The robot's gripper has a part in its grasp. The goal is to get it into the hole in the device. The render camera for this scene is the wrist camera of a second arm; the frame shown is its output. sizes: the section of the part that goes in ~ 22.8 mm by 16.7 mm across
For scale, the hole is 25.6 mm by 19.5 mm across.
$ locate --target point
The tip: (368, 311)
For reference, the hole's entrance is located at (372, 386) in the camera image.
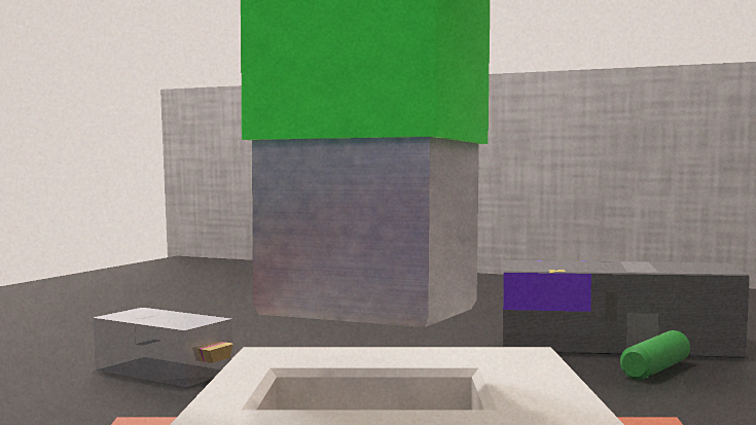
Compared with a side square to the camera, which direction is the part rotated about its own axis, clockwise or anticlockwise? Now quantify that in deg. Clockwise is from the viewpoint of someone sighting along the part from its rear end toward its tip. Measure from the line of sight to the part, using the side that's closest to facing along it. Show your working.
Across its tip, its midline runs from (292, 306) to (449, 317)
Square to the camera, that would run from (280, 311) to (454, 311)
So it's rolled about 26° clockwise
So: 26° clockwise
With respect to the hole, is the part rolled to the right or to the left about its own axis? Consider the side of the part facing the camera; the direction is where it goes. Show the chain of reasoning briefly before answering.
Across its tip, its midline runs from (292, 306) to (449, 317)
Matched to the hole, that would run from (281, 311) to (455, 312)
So it's rolled about 24° to the left
So: Left
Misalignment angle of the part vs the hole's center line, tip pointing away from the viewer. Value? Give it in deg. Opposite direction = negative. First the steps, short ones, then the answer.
Tip at (368, 311)
30 mm back along its center line: (368, 66)
If it were straight, that would be at (367, 66)
The difference has a component of 0.0 px toward the viewer
At about 1.11 px/mm, that's 0.0 / 1.11 = 0.0 mm
Its rear end leans asin(0.0 / 30) = 0° that way
So: 0
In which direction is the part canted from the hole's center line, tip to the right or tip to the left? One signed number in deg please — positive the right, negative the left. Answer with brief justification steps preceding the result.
Tip at (368, 311)
30 mm back along its center line: (368, 66)
If it were straight, that would be at (367, 66)
The difference has a component of 1.6 px to the right
At about 8.24 px/mm, that's 1.6 / 8.24 = 0.2 mm
Its rear end leans asin(0.2 / 30) = 0° that way
So: 0
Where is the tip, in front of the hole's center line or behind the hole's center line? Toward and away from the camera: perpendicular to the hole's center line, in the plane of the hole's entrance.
Behind
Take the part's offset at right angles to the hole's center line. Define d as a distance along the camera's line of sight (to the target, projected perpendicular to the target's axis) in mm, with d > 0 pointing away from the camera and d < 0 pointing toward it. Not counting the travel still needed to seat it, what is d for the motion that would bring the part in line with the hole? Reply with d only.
-4.6
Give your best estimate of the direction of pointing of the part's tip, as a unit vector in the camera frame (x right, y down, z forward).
[-0.01, 1.00, 0.09]
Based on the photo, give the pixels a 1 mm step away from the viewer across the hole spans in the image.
1.9
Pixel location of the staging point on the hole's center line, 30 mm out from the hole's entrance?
(371, 134)
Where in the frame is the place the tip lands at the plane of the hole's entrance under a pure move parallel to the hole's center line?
(368, 378)
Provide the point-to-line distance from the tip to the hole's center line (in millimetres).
4.6
